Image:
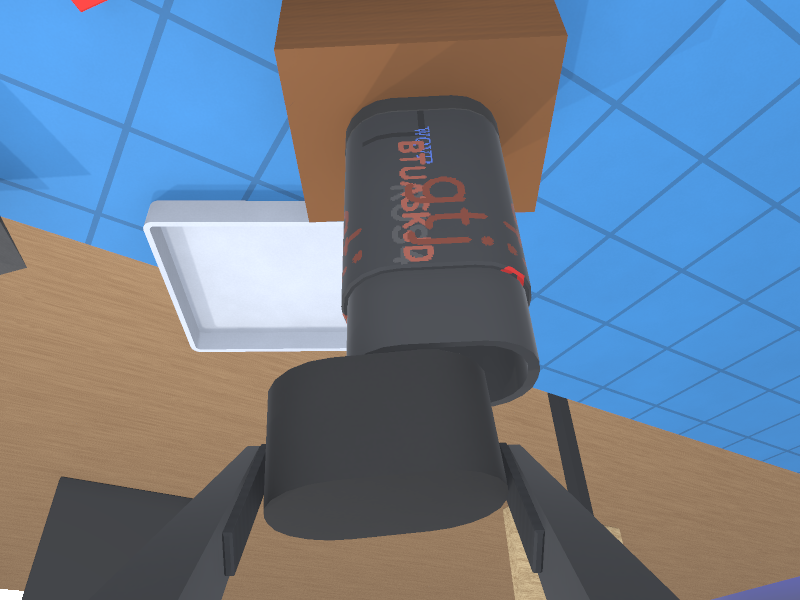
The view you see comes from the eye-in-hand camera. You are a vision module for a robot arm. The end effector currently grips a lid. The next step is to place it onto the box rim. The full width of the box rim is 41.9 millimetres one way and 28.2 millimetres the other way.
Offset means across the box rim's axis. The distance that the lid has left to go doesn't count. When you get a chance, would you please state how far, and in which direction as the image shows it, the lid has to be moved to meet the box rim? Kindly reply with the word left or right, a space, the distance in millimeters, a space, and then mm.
right 14.1 mm
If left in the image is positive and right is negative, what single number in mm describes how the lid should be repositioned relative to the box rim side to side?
-14.1 mm
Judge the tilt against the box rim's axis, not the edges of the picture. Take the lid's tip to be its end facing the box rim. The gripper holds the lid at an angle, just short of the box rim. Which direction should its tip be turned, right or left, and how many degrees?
Right, 3.3 degrees
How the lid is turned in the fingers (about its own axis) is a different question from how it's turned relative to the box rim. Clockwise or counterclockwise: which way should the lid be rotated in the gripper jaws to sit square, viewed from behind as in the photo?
Clockwise
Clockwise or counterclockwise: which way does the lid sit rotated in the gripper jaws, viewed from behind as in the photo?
Counterclockwise
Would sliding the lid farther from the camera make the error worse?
Yes
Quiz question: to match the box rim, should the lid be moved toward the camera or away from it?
Toward it
